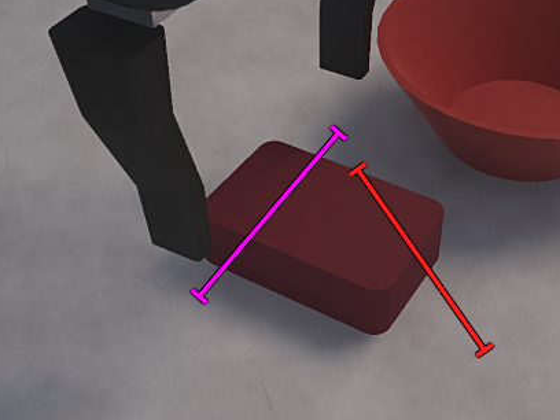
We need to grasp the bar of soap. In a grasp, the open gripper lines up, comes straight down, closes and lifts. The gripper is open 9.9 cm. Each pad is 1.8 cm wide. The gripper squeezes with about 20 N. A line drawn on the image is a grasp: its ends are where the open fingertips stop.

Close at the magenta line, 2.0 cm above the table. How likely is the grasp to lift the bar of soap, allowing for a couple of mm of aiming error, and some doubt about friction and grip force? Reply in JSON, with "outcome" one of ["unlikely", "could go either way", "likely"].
{"outcome": "likely"}
